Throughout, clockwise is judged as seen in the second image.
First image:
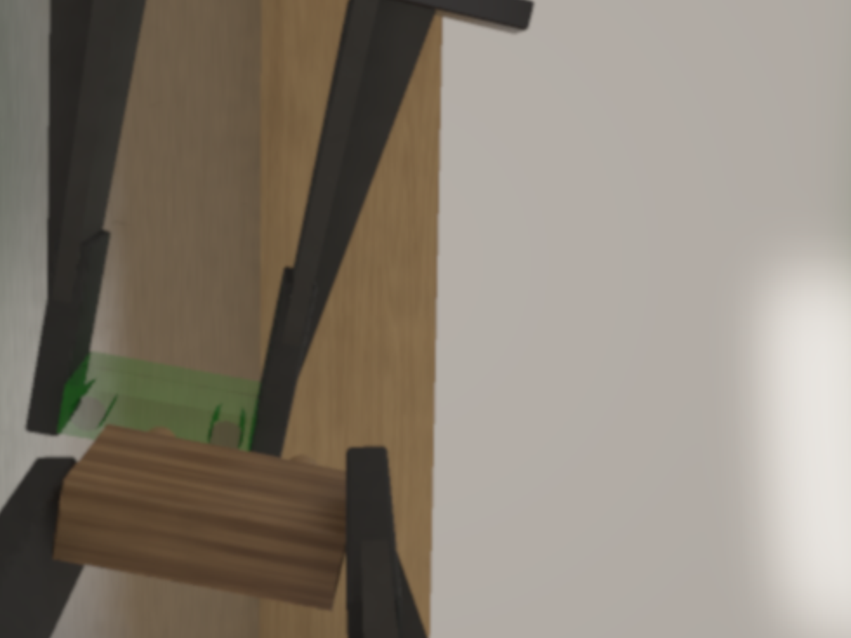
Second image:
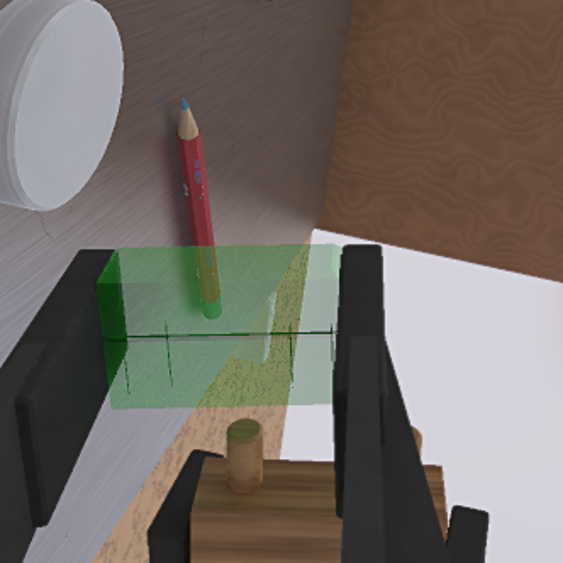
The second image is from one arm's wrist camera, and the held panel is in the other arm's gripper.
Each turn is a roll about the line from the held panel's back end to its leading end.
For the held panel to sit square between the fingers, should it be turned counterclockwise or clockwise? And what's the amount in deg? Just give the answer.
14° clockwise
